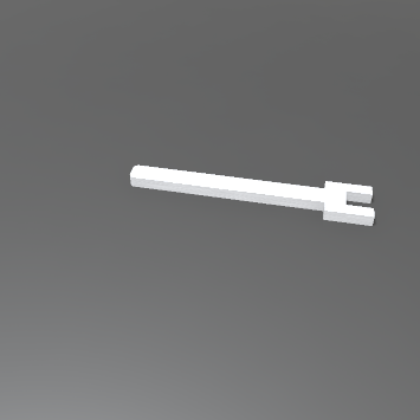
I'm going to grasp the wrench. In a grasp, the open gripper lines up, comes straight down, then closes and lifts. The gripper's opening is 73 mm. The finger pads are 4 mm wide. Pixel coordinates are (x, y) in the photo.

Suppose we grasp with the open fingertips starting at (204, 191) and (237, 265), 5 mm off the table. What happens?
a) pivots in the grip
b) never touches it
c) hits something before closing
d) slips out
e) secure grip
c
